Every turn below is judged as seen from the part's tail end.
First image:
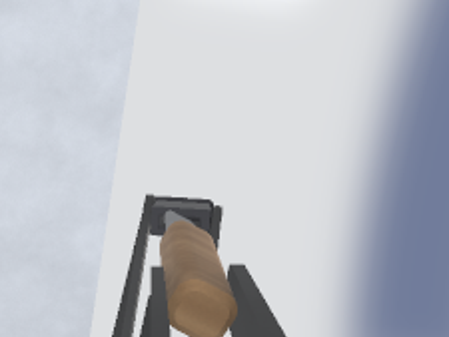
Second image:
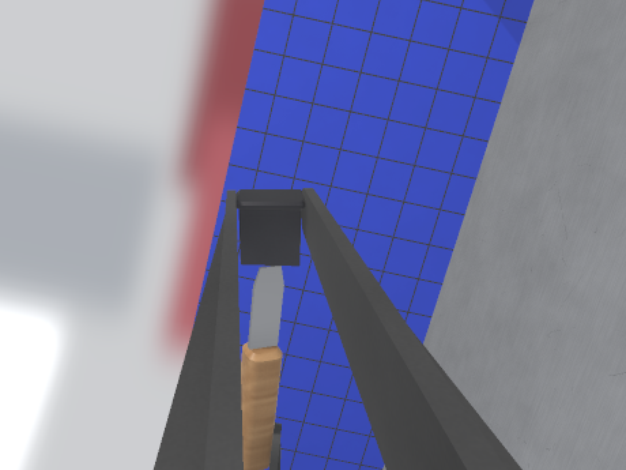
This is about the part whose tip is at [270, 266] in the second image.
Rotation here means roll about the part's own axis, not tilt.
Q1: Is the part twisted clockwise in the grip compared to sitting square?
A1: yes
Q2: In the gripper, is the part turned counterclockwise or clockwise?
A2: clockwise
